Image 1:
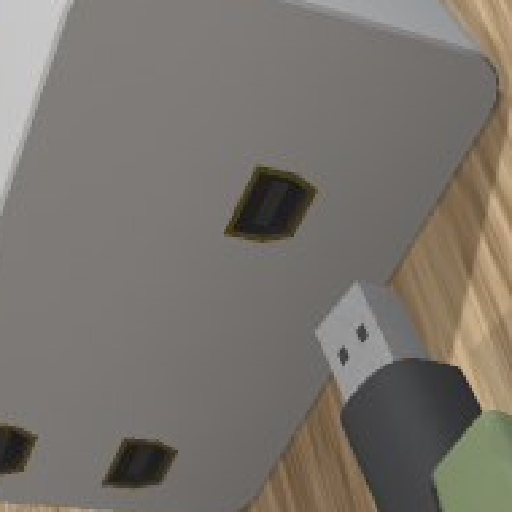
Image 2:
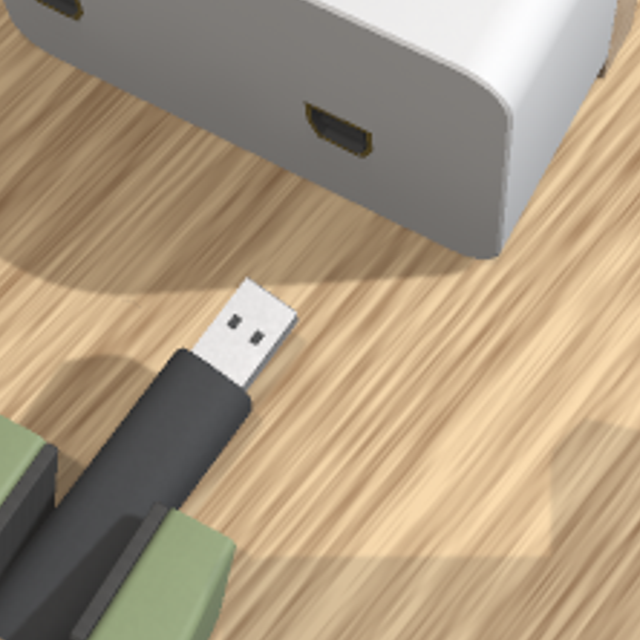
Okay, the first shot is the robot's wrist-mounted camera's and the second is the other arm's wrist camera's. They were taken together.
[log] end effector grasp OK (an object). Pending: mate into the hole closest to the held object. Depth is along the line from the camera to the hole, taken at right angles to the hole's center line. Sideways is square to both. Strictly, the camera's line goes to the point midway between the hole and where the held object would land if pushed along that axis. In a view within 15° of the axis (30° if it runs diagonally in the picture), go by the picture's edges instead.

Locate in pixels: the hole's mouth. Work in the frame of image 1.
[272, 207]

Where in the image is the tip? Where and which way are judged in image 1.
[360, 309]

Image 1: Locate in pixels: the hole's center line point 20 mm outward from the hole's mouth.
[325, 310]

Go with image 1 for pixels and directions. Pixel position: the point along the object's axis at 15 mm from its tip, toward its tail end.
[410, 417]

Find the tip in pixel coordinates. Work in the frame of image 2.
[274, 301]

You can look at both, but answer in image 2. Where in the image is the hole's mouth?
[339, 132]

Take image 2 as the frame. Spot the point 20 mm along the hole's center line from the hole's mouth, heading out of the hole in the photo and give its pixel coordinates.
[264, 255]

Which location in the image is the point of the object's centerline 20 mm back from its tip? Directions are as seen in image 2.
[178, 428]

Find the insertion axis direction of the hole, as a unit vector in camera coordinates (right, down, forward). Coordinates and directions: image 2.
[0.46, -0.78, 0.42]

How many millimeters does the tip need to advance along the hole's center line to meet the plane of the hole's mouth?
24.8 mm

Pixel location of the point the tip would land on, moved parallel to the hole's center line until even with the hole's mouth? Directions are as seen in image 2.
[366, 147]

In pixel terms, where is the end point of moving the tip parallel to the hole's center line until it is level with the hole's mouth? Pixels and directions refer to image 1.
[290, 179]

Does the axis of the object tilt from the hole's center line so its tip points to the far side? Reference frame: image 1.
No

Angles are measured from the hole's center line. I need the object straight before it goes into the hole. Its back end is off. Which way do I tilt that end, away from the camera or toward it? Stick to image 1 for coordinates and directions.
Toward the camera.

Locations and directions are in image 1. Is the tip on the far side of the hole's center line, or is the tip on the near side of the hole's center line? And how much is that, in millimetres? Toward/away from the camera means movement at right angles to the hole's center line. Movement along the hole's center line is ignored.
2.4 mm to the near side

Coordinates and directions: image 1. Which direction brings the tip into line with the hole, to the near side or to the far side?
Far side

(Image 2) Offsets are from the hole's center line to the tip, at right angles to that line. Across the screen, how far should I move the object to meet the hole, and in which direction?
4.1 mm to the left

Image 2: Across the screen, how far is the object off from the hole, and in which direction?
4.1 mm to the right

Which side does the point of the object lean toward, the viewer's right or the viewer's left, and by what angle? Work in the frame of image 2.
The viewer's right, 6°

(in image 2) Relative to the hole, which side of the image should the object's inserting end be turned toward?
Left
